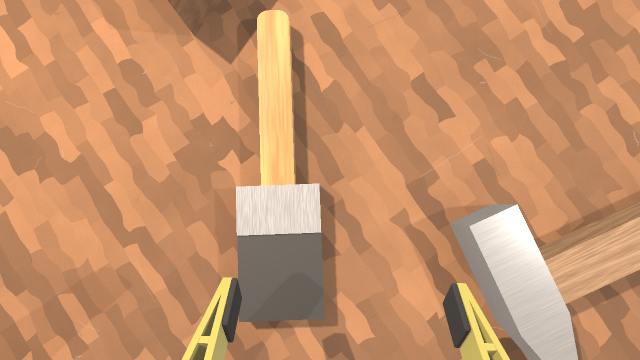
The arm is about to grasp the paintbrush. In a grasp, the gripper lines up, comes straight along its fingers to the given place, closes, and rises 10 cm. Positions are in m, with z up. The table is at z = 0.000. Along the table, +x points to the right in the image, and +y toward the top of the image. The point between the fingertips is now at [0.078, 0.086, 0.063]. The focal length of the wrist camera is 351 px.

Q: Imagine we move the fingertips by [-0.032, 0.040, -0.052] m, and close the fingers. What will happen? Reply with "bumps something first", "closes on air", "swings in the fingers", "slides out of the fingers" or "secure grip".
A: secure grip

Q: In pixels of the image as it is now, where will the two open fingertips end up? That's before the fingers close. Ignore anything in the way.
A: [204, 188] and [351, 192]

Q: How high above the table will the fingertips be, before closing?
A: 0.011 m
